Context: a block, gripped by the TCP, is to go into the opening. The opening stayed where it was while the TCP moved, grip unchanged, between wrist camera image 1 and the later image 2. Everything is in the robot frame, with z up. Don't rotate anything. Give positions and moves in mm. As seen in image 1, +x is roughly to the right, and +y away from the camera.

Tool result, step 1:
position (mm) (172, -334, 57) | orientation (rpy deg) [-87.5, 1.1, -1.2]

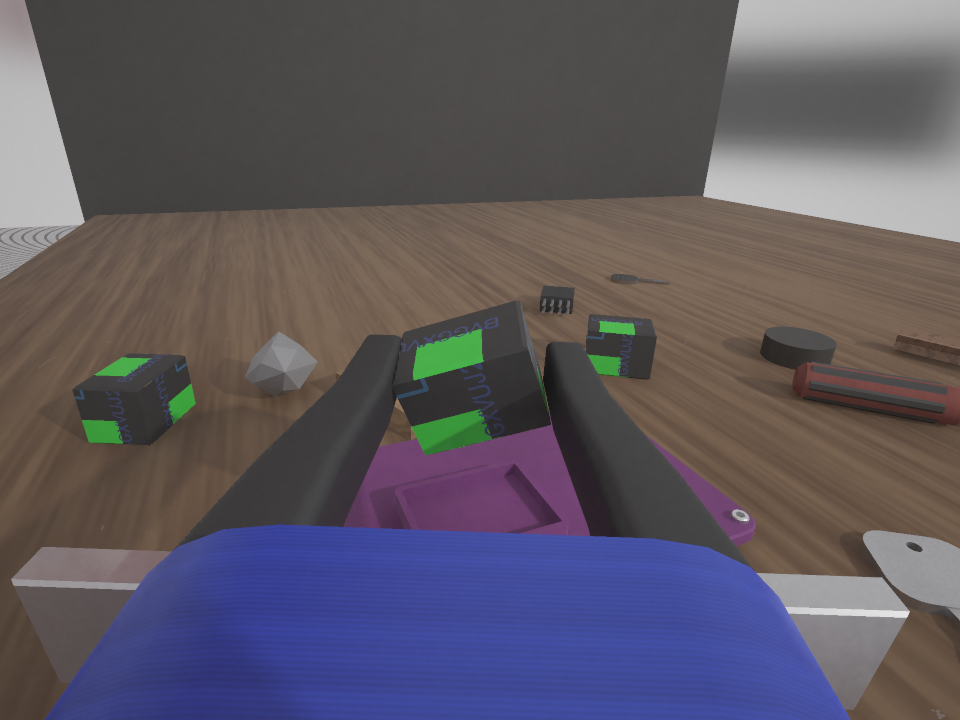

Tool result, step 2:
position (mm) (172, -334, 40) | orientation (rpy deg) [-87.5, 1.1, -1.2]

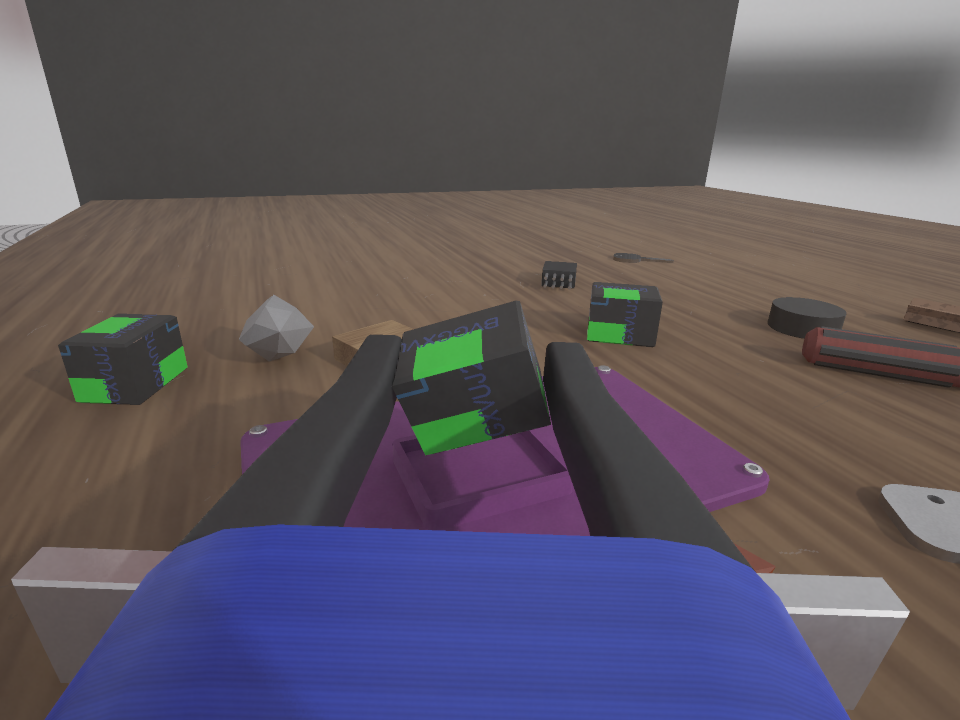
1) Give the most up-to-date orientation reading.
[-87.5, 1.1, -1.2]

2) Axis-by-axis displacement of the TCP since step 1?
(0, 0, -17)
